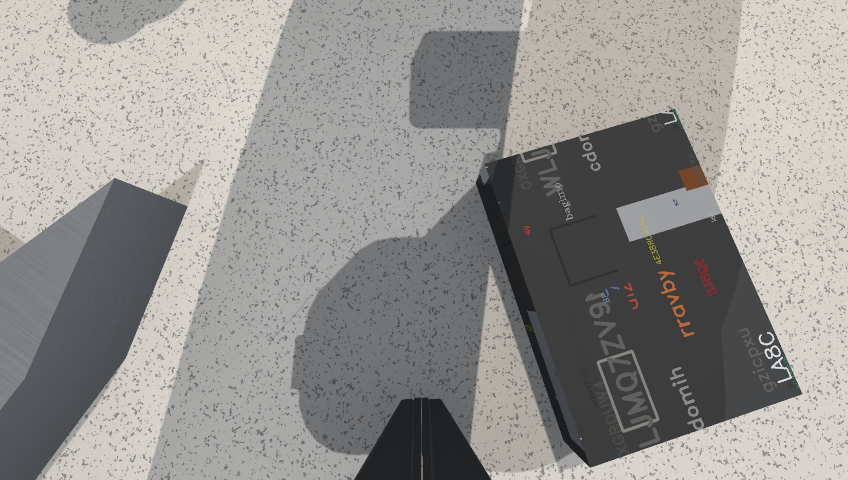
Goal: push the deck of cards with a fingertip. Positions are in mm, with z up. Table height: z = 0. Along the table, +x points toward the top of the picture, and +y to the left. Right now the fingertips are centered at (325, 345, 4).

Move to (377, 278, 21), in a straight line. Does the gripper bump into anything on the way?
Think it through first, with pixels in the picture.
Path of the gripper's tip: (421, 419) to (664, 237)
Height above the table: 4 mm to 21 mm
After 35 mm, a finger hits the deck of cards at (544, 331).
Answer: Yes
